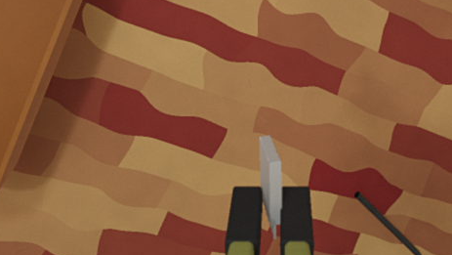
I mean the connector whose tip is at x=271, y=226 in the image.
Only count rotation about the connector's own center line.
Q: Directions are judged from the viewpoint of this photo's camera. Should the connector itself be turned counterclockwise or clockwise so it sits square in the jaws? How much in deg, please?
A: 15° clockwise
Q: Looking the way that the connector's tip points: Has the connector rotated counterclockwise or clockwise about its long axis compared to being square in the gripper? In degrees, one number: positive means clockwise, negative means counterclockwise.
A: -15
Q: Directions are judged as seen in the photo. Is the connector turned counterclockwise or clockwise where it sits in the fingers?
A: Counterclockwise
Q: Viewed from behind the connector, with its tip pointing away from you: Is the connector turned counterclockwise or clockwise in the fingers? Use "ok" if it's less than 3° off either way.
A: Counterclockwise
